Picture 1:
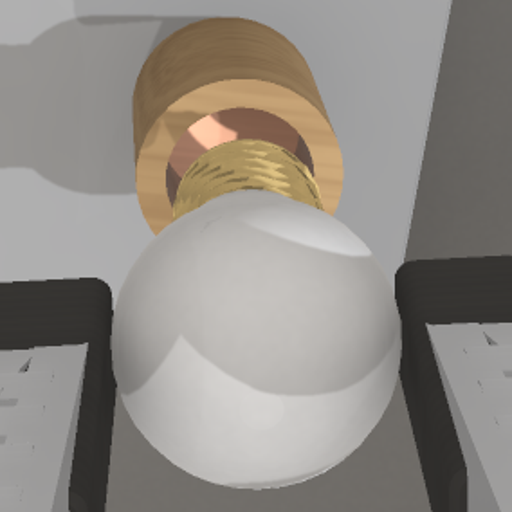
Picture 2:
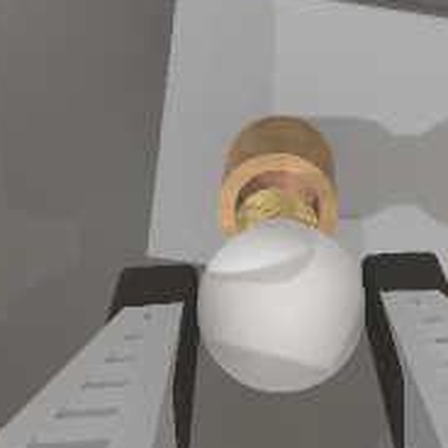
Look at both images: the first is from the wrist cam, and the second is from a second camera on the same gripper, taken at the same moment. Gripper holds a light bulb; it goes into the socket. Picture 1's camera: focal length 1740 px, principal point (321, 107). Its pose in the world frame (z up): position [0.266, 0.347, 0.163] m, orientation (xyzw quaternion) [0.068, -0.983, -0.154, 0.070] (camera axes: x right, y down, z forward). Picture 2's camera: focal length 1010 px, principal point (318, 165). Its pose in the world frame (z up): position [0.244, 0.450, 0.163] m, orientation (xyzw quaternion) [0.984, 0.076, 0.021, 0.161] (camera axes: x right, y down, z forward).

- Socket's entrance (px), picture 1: (240, 178)
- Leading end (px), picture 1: (246, 204)
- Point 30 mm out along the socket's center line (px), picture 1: (272, 334)
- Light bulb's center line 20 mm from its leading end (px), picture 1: (254, 311)
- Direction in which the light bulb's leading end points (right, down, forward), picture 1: [-0.07, -0.32, 0.95]
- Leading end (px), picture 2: (276, 226)
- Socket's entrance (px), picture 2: (277, 210)
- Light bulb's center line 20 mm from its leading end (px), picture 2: (280, 288)
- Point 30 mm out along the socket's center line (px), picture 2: (272, 303)
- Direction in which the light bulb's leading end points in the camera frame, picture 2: [-0.07, -0.32, 0.95]
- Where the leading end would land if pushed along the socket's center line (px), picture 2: (276, 210)
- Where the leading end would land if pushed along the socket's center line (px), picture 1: (241, 178)
